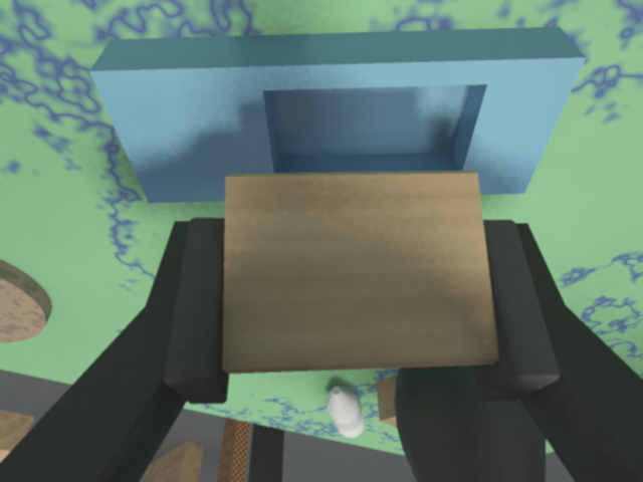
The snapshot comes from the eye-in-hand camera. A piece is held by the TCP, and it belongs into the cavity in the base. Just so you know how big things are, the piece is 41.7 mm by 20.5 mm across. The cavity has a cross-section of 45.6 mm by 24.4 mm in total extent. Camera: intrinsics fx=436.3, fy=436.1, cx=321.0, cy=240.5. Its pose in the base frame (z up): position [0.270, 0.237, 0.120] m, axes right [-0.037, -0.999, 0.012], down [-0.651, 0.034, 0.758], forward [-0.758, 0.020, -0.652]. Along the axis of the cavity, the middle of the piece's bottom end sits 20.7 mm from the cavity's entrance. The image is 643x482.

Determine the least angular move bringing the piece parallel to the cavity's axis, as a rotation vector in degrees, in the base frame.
[0, 28, 0]
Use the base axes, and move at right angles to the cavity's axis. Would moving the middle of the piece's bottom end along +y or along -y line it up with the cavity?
-y
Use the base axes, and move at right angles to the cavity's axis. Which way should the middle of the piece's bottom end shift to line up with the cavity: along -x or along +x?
-x
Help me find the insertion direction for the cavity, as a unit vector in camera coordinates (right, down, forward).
[-0.01, -0.76, 0.65]
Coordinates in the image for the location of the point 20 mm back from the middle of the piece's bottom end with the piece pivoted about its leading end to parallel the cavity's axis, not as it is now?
(353,277)
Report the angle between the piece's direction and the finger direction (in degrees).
18
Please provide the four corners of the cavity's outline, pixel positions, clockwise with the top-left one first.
(262,90), (487,84), (461,176), (275,181)
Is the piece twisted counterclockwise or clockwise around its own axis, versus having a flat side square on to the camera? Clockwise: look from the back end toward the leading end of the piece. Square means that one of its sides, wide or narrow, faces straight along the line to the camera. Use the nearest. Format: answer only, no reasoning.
Clockwise
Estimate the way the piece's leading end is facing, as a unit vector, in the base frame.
[0.47, 0.00, -0.88]
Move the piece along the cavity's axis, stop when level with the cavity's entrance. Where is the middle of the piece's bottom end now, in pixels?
(342,126)
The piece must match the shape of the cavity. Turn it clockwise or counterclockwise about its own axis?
Counterclockwise
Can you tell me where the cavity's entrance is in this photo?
(371,137)
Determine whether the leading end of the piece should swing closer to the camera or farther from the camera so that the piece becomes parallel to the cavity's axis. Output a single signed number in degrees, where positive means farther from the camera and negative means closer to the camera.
28
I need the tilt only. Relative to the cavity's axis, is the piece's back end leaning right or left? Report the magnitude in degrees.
3° left
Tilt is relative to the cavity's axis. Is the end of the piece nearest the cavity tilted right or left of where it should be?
right
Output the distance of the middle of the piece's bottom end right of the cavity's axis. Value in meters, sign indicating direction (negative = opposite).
-0.006
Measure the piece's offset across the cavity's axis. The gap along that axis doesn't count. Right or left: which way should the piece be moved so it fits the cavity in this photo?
right
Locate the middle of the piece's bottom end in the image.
(346,191)
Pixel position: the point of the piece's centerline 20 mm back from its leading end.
(352,297)
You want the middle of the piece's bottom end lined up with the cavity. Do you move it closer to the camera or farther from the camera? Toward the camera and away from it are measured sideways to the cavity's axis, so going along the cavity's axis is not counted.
Farther
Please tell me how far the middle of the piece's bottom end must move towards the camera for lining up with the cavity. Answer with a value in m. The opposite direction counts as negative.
-0.004
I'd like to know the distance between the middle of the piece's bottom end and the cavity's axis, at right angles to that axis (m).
0.007
